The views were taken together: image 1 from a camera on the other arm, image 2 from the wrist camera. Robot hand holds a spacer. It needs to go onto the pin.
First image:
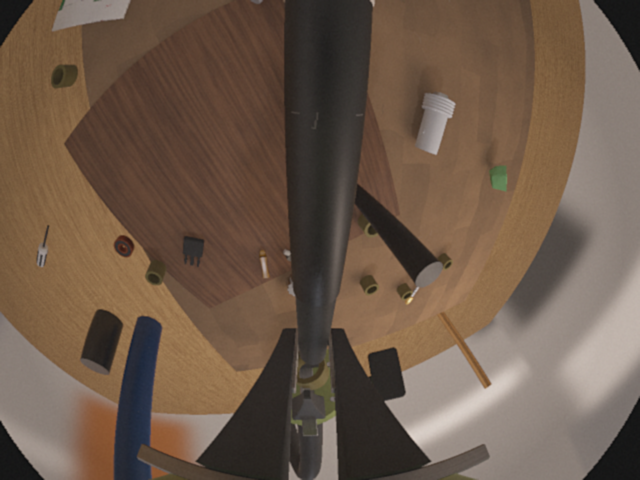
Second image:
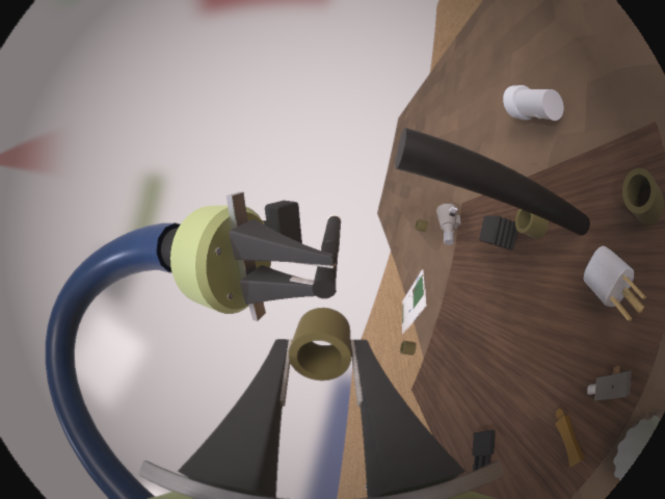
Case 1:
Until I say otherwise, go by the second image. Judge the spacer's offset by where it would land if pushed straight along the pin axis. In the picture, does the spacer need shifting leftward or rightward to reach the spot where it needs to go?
It needs shifting leftward.
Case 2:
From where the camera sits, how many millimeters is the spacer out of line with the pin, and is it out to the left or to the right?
3 mm, to the right
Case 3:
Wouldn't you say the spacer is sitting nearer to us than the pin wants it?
No
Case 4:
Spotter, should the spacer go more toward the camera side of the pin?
Yes
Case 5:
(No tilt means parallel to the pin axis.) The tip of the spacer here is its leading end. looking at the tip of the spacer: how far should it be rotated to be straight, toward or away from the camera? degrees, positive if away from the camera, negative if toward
-12°
